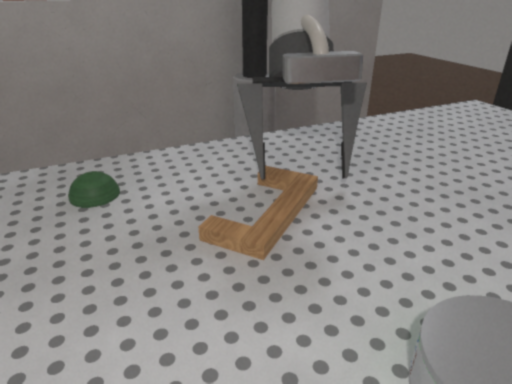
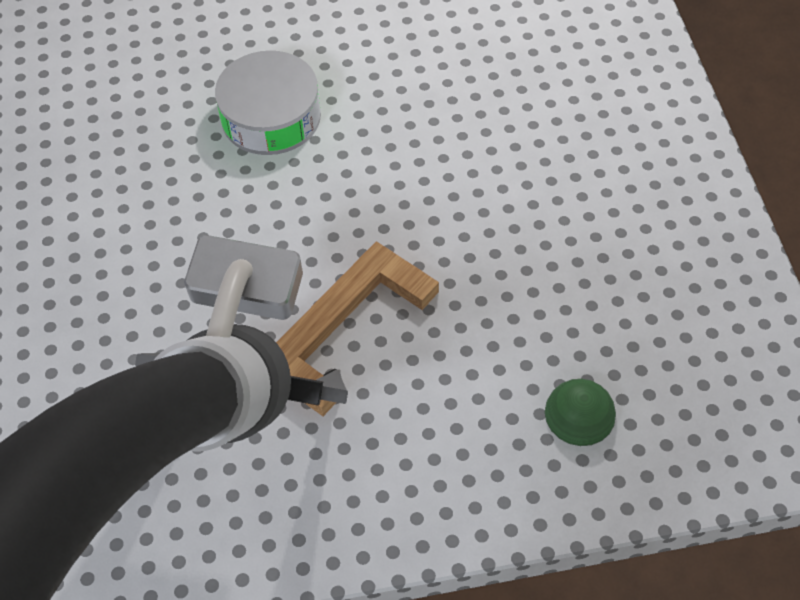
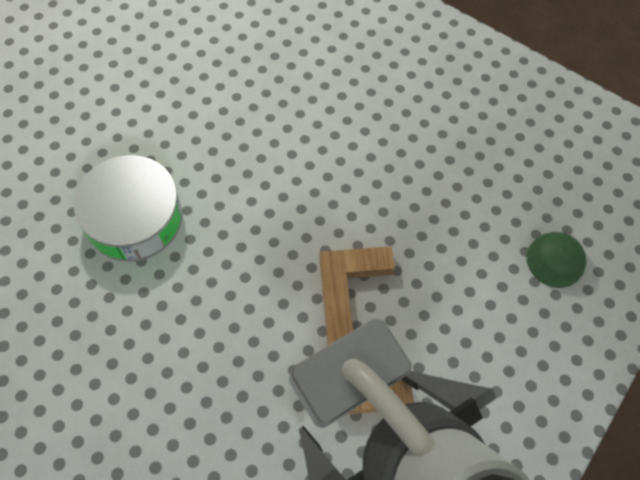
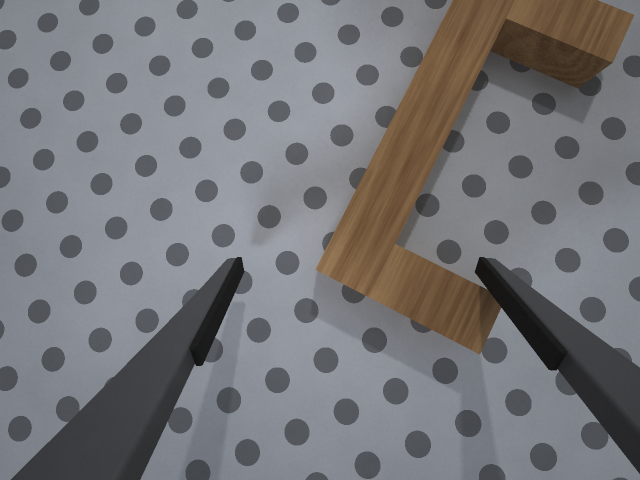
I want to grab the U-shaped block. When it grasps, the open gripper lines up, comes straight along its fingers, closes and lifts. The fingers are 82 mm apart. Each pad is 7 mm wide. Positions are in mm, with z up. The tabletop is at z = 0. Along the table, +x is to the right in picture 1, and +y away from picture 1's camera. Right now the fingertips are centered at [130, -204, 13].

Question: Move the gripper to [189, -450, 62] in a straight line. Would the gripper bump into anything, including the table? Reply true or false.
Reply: false
